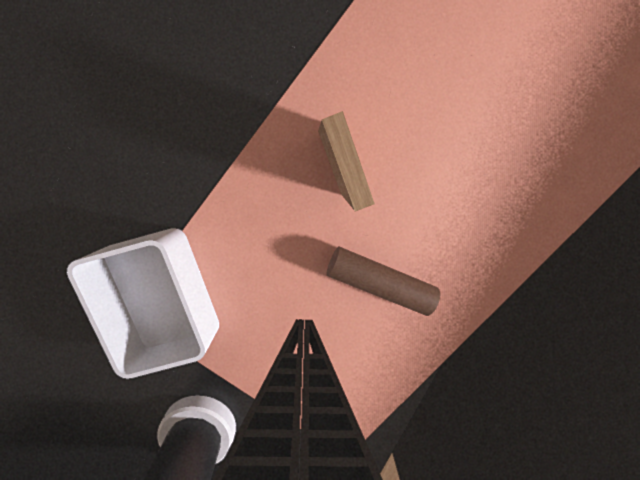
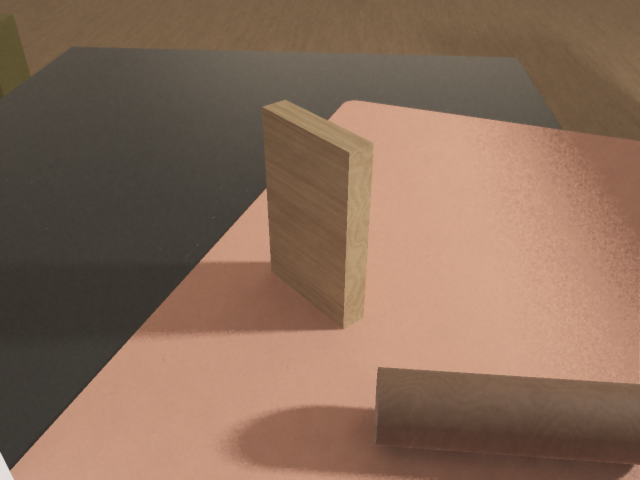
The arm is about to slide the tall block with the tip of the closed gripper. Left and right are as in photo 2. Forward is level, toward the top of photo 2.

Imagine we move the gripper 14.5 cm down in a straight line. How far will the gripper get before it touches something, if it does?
All the way
